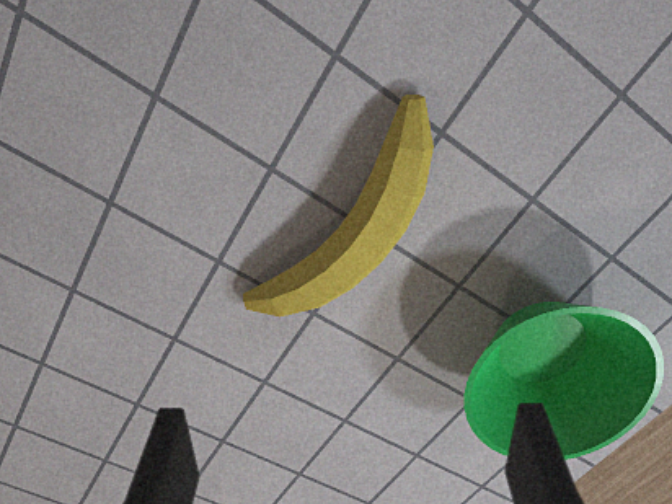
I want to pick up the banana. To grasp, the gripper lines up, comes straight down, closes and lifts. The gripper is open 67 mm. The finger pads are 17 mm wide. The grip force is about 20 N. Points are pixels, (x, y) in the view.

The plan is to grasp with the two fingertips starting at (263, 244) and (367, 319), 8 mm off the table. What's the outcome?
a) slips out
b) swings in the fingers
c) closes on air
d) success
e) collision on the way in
d
